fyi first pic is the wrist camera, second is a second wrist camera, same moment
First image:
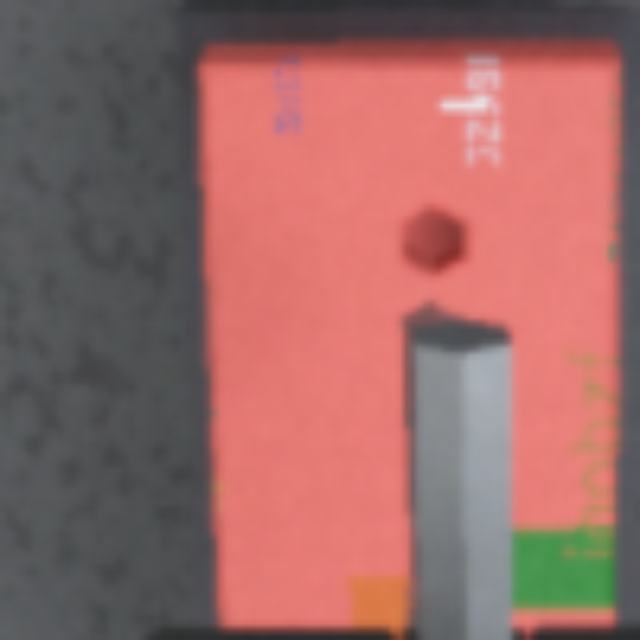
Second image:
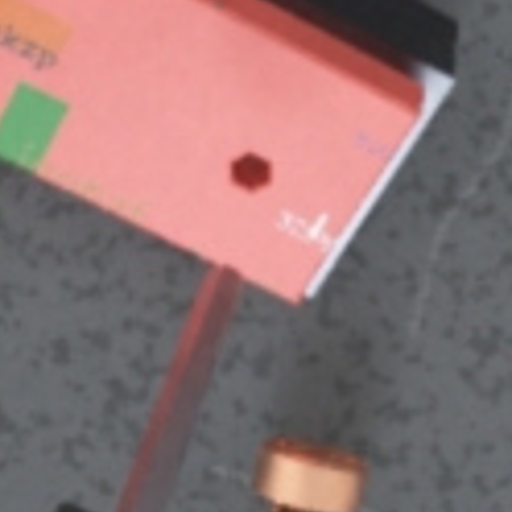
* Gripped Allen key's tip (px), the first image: (430, 330)
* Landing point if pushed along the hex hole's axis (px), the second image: (252, 173)
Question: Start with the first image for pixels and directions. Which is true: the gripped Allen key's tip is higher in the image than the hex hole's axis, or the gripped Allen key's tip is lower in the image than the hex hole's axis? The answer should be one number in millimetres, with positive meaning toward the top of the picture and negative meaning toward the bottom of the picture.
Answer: 0
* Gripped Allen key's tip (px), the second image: (226, 279)
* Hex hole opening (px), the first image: (434, 241)
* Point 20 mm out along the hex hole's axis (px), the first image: (430, 334)
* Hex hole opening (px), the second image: (250, 172)
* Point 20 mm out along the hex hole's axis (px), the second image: (223, 278)
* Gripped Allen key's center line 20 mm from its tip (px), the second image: (178, 408)
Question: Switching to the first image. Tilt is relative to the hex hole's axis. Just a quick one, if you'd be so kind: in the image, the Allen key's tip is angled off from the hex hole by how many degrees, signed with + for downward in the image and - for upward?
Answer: -3°
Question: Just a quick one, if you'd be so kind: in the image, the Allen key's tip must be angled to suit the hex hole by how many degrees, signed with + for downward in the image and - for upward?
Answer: +3°
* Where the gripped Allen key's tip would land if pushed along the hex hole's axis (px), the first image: (433, 238)
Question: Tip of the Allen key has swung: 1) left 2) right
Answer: 1
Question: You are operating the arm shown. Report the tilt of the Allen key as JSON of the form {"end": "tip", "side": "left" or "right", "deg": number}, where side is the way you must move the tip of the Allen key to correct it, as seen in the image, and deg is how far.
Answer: {"end": "tip", "side": "right", "deg": 2}
